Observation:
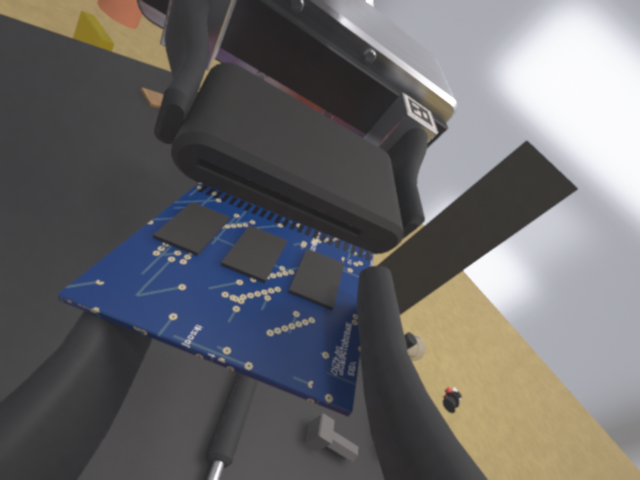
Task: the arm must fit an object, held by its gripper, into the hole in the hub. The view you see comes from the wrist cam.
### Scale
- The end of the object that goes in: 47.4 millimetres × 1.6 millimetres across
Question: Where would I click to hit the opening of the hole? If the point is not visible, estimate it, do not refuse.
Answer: x=288, y=202

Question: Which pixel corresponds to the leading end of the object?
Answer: x=286, y=220

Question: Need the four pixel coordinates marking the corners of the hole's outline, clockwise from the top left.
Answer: x=200, y=159, x=362, y=232, x=357, y=235, x=197, y=165

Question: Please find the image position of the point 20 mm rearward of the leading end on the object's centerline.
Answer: x=258, y=267

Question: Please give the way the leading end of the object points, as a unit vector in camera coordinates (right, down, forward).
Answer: [0.21, -0.53, 0.82]

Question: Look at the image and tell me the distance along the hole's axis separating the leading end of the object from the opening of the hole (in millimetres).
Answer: 7

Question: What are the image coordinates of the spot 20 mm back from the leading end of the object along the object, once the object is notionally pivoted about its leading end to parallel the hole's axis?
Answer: x=278, y=288

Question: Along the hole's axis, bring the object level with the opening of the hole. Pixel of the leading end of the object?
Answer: x=288, y=202

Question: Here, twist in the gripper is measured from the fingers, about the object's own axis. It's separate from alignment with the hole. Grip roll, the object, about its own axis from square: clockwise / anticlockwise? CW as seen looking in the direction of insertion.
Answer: Clockwise

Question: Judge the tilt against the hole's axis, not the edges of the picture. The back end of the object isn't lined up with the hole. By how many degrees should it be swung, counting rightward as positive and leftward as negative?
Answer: +13.4°

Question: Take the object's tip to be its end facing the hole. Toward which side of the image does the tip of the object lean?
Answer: Right

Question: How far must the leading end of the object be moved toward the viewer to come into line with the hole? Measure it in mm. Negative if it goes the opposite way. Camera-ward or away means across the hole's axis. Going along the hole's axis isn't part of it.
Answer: 0

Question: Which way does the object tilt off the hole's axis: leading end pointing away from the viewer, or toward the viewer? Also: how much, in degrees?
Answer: 16.0° away

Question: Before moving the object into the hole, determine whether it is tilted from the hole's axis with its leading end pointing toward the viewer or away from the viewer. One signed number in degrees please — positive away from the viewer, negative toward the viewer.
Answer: 16.0

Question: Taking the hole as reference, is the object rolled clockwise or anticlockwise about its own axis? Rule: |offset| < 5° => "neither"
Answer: Anticlockwise
